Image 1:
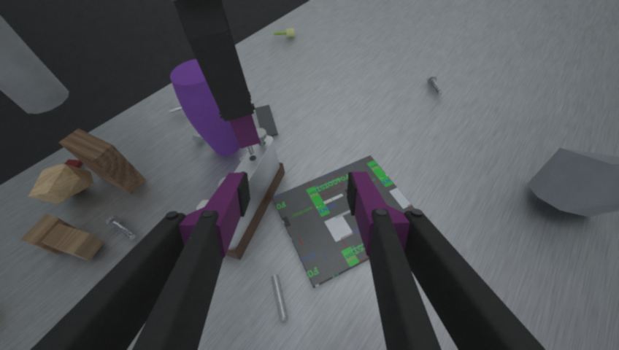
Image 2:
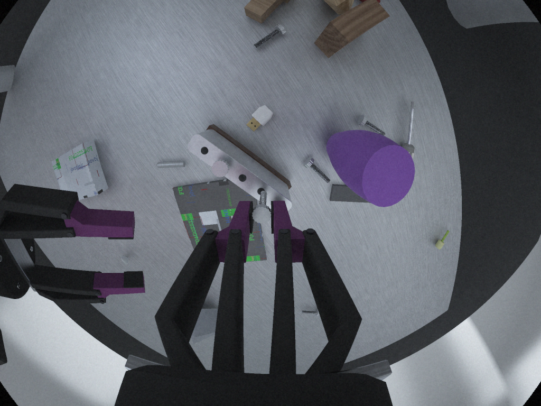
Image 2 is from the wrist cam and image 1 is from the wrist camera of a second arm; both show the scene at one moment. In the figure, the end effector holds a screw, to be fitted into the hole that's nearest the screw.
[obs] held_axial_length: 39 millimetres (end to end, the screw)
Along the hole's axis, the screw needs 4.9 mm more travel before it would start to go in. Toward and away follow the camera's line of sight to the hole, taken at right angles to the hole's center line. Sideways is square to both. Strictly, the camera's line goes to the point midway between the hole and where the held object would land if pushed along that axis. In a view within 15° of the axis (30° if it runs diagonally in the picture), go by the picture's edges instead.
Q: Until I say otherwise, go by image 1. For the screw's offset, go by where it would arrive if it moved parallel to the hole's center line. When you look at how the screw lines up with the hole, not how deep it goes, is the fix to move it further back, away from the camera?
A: No

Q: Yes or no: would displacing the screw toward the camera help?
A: Yes
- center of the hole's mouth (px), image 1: [252, 158]
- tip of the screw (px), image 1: [251, 153]
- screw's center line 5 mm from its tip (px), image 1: [250, 149]
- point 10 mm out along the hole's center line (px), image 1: [250, 151]
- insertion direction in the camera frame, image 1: [0.07, 0.59, 0.80]
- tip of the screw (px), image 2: [263, 193]
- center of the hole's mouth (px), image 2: [261, 191]
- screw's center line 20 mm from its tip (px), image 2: [262, 203]
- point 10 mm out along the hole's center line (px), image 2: [260, 195]
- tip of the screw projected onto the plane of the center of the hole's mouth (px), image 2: [263, 191]
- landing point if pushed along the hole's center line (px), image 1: [252, 156]
